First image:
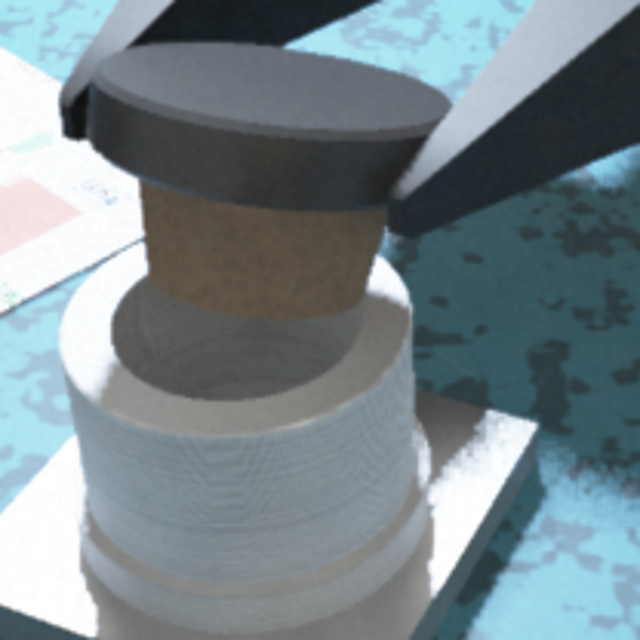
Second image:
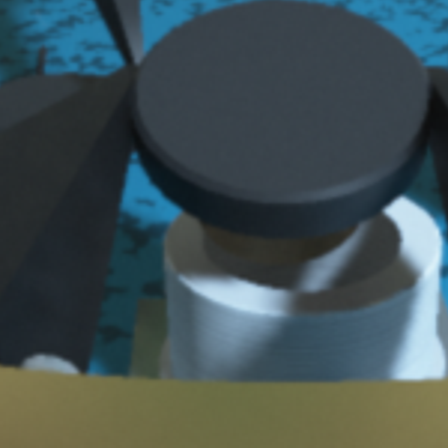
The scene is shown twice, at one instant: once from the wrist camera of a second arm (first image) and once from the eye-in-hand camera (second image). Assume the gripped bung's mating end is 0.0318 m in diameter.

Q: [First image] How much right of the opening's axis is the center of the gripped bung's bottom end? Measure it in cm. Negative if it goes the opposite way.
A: 0.30
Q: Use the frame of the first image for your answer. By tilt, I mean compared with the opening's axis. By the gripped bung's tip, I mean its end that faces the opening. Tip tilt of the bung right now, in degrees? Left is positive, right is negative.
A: +11°
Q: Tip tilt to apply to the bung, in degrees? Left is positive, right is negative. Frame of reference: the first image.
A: -11°
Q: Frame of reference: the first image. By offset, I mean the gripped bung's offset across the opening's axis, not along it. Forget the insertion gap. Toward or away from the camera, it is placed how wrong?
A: Too much toward the camera
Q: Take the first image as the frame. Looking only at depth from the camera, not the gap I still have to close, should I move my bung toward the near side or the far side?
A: Toward the far side.
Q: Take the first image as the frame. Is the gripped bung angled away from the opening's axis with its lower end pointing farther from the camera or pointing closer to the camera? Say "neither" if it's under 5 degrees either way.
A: closer
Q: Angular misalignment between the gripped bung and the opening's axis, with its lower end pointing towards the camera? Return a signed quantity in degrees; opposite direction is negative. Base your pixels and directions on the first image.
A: 17
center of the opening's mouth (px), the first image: [236, 318]
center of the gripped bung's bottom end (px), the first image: [256, 280]
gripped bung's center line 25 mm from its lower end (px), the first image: [277, 87]
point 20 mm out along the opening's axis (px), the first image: [224, 190]
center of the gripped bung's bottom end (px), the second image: [279, 199]
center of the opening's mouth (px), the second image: [302, 237]
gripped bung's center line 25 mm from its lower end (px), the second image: [282, 88]
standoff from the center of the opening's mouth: 0.74 cm
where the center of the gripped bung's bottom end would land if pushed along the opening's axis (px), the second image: [279, 237]
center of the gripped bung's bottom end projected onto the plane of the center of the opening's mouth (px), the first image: [260, 326]
